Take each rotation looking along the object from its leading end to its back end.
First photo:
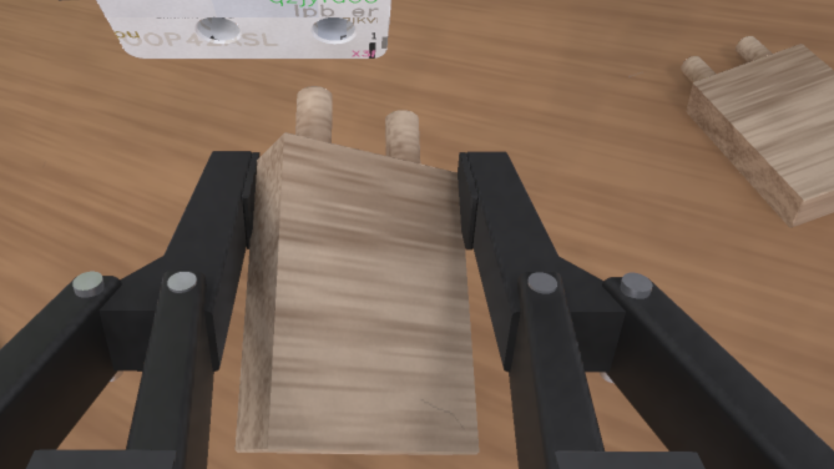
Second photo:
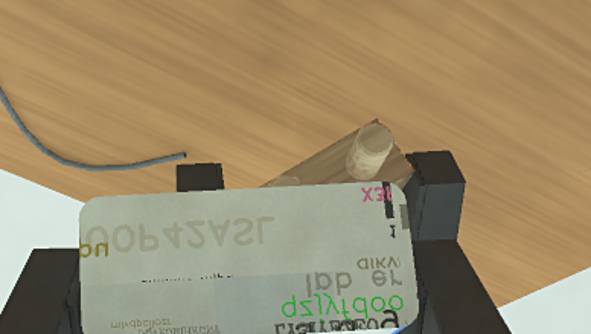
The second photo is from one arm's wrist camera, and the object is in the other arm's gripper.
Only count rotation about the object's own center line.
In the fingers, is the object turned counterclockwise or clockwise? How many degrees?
counterclockwise, 28.2°
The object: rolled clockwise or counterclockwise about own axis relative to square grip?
counterclockwise
